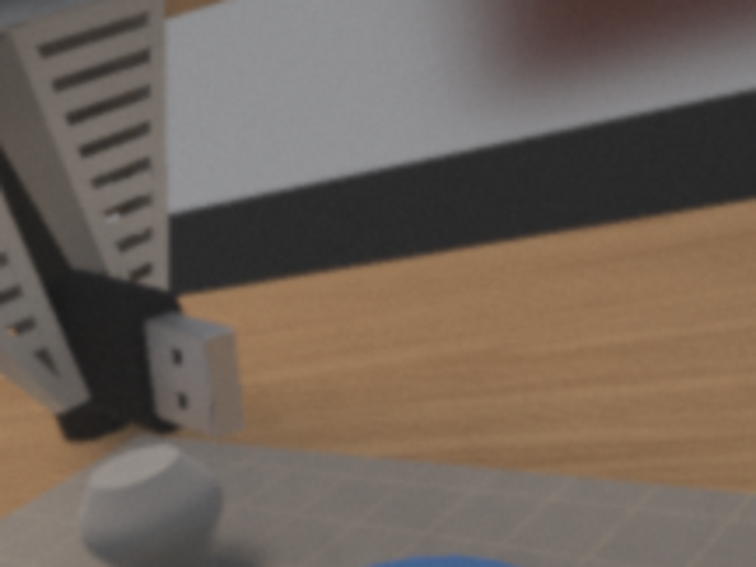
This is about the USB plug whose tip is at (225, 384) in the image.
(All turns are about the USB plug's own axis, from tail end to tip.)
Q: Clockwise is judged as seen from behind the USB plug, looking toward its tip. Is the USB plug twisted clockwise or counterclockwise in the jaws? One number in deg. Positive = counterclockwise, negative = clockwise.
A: 10
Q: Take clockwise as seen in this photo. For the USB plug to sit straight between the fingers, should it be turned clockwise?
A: no
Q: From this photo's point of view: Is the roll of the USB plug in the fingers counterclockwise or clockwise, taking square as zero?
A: clockwise
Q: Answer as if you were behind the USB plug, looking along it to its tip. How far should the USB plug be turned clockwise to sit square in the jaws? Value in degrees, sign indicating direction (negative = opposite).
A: 10
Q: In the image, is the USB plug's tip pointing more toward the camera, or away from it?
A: toward
